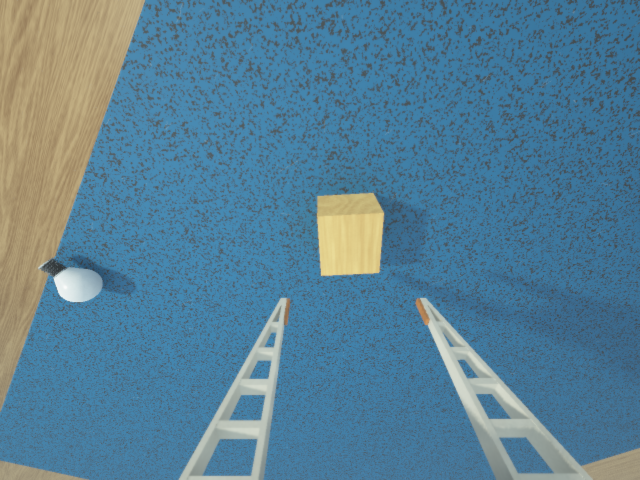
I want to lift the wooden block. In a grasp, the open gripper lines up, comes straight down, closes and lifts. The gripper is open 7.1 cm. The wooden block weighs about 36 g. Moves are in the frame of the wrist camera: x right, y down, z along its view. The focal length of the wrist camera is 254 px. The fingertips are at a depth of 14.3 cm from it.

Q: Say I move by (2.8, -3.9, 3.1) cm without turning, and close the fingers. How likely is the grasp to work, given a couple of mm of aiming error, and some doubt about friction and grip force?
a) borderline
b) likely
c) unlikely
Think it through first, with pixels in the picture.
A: Open fingertips: (336, 233) and (440, 233)
Their height above the table: 2.0 cm
Way in: a finger hits the wooden block at (336, 241).
Answer: c

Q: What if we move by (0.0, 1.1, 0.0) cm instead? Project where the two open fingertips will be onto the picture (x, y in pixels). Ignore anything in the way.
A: (290, 320) and (415, 320)

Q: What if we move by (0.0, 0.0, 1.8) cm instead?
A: (293, 293) and (405, 293)

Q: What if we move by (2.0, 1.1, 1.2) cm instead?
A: (325, 314) and (441, 314)

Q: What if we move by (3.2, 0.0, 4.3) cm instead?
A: (340, 286) and (437, 286)

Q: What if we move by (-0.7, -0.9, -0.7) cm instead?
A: (276, 286) and (408, 286)

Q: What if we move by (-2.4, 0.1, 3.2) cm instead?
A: (260, 290) and (363, 290)

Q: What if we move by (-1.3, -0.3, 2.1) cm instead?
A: (273, 287) and (383, 287)
